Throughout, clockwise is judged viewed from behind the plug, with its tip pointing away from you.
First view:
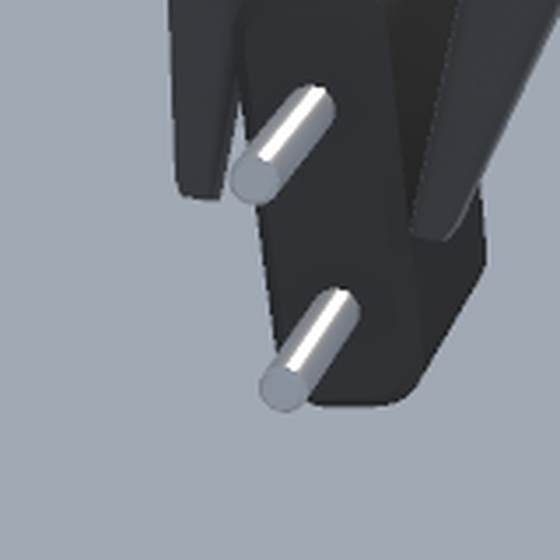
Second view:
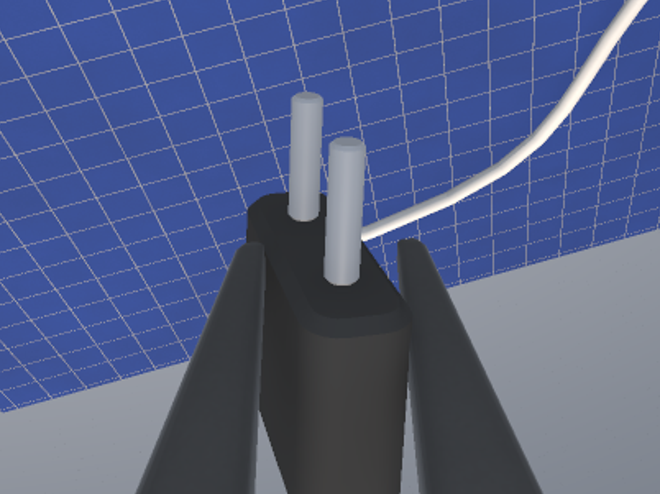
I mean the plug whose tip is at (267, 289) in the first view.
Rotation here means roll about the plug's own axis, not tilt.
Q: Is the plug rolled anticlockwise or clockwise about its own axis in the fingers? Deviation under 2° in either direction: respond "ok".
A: Clockwise

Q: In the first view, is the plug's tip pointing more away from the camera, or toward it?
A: Toward
